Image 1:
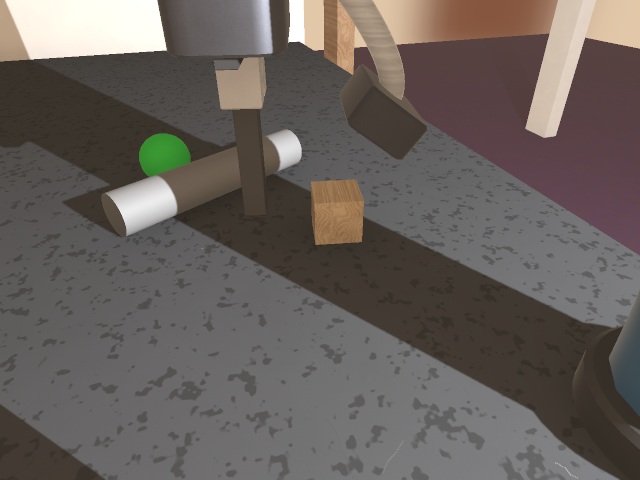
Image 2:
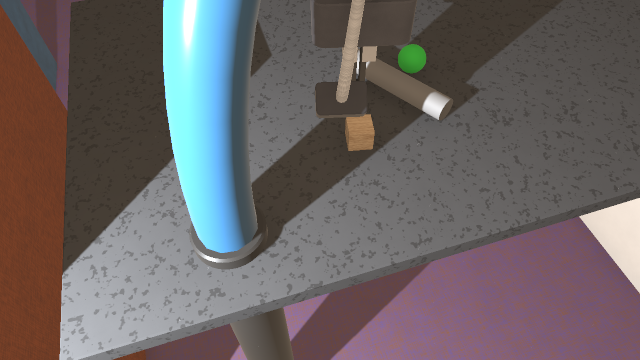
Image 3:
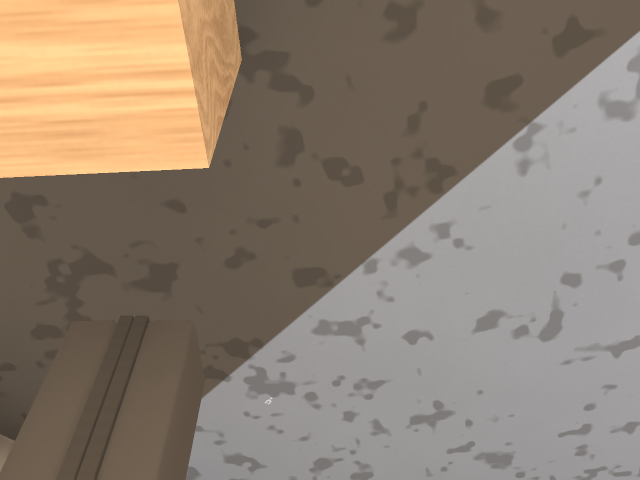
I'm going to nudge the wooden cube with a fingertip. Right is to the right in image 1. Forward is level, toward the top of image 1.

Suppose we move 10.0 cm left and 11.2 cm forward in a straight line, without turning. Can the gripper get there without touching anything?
No
